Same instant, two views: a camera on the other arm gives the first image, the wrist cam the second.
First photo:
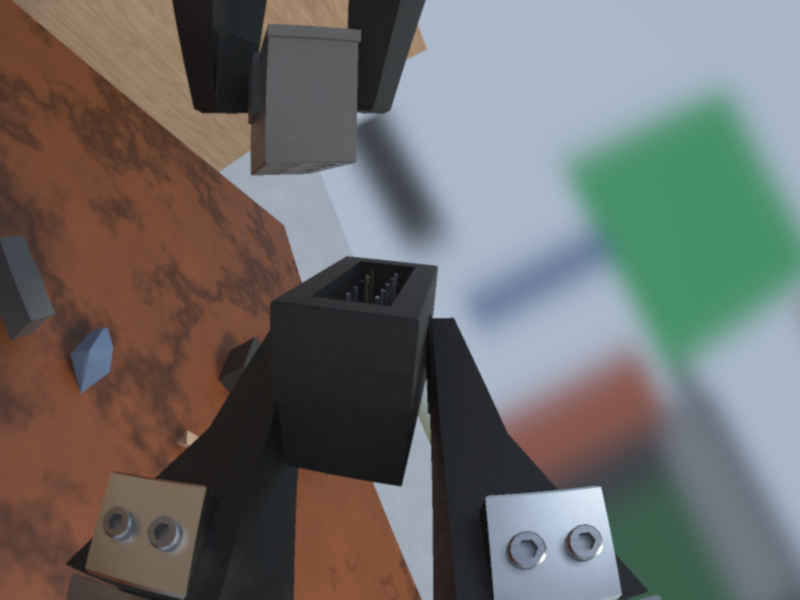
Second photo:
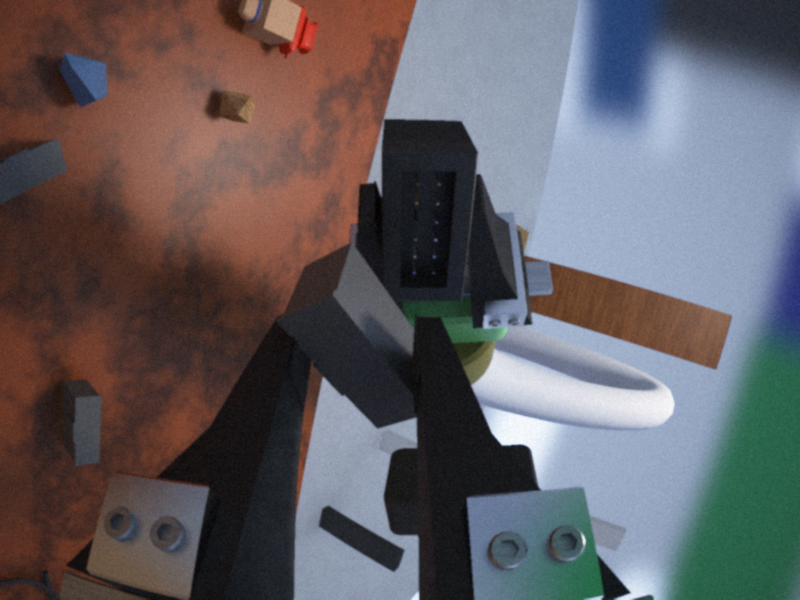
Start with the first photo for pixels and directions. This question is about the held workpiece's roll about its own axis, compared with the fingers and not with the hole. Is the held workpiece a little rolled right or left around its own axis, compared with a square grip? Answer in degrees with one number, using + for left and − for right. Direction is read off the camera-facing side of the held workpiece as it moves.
-31

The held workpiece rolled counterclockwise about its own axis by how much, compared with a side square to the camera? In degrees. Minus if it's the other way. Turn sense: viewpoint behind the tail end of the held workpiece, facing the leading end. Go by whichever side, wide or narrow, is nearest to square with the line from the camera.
9

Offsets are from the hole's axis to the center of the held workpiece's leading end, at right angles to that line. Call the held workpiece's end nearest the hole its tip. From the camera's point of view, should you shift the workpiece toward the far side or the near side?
The far side

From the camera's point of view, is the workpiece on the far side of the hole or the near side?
The near side

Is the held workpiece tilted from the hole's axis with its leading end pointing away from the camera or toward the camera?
toward

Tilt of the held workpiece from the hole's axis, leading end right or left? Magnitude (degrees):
right, 4°

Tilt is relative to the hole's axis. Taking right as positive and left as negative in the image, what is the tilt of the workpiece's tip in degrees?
4°

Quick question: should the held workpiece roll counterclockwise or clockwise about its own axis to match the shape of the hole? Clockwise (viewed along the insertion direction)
clockwise

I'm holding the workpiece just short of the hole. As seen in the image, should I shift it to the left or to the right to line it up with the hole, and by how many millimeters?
To the right, 17.9 mm

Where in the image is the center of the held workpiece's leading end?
(292, 170)

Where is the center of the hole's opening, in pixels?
(372, 278)

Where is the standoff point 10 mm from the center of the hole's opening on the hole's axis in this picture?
(375, 233)

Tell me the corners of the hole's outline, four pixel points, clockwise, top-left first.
(310, 296), (360, 260), (415, 266), (391, 306)

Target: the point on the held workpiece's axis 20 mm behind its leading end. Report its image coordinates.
(294, 72)

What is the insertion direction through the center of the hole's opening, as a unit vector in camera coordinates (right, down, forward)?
[-0.08, 0.96, 0.26]

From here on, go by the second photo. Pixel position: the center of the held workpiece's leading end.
(369, 309)

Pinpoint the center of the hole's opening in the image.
(426, 233)

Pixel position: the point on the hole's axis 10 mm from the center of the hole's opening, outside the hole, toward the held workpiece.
(428, 251)

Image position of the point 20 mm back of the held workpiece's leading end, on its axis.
(359, 364)

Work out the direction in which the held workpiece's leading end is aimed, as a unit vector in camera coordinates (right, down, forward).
[0.07, -0.60, 0.79]

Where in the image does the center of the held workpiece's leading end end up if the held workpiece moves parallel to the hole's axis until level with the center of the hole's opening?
(373, 262)

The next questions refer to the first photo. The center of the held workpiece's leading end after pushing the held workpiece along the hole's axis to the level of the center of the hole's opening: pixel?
(288, 281)

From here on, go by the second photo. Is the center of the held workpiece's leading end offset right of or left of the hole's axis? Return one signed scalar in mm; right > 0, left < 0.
-15.9

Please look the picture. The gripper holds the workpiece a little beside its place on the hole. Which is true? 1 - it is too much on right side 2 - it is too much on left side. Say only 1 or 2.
2
